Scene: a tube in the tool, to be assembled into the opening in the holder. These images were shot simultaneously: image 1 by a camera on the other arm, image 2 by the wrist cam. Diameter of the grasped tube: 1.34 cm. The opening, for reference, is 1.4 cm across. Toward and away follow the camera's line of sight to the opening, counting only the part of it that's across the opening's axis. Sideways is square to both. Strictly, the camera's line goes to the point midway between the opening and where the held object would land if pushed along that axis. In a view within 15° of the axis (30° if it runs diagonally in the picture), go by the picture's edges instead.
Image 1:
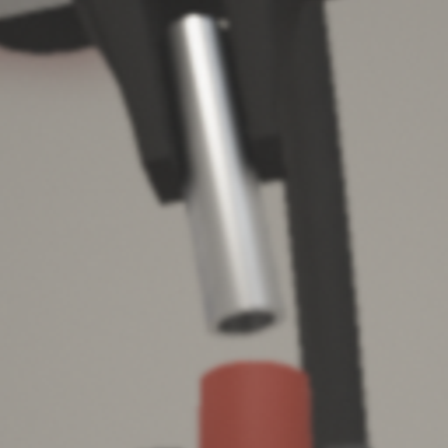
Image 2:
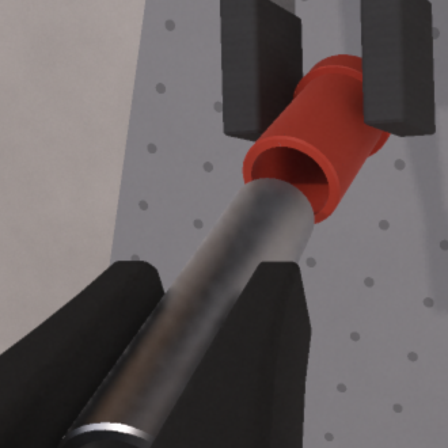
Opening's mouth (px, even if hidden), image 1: [254, 380]
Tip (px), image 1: [246, 323]
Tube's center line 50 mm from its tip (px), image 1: [199, 71]
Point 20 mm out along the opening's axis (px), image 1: [252, 271]
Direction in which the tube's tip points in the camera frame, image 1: [0.20, 0.94, -0.27]
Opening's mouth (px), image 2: [290, 183]
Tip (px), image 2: [272, 216]
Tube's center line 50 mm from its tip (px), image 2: [147, 434]
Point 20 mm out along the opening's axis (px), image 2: [240, 249]
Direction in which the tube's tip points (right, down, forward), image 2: [0.09, -0.46, 0.88]
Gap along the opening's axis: 10.4 mm
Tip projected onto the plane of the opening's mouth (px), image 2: [296, 184]
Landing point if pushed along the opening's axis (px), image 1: [247, 381]
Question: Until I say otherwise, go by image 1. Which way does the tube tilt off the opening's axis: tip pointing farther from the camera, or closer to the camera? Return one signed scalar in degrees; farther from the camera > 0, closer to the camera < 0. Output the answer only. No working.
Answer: 4
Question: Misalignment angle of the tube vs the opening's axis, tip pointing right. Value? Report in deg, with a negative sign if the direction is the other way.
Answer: 9
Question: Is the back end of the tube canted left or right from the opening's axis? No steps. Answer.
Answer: Left
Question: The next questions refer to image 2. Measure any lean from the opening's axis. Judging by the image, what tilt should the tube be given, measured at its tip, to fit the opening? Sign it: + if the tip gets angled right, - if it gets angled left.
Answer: 3°
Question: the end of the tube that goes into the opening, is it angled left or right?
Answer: left
